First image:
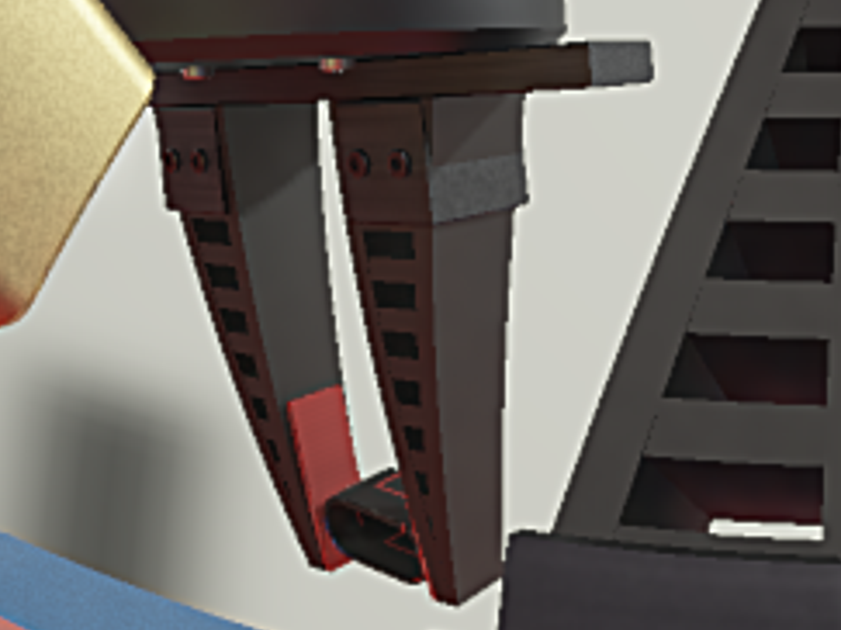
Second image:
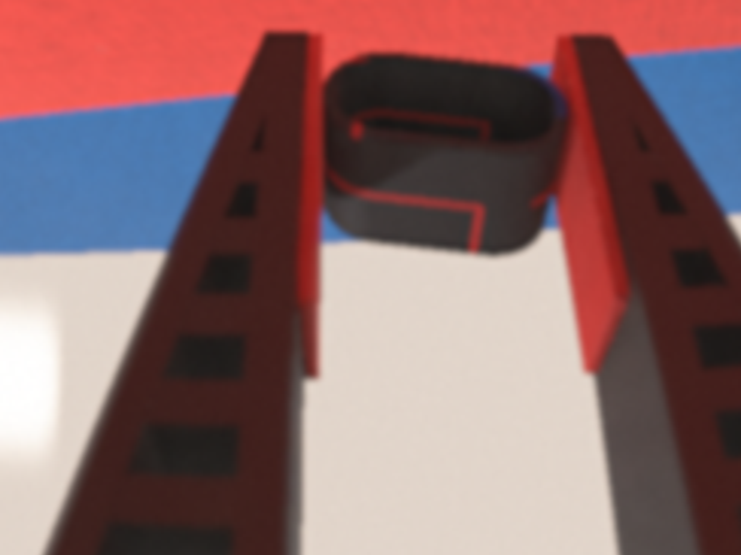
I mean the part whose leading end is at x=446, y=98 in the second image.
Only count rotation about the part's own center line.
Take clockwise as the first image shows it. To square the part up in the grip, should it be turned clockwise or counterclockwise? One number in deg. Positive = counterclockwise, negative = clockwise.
9
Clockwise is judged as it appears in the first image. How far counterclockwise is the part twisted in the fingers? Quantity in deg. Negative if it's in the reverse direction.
-9
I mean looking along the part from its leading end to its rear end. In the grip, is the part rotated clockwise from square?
Yes
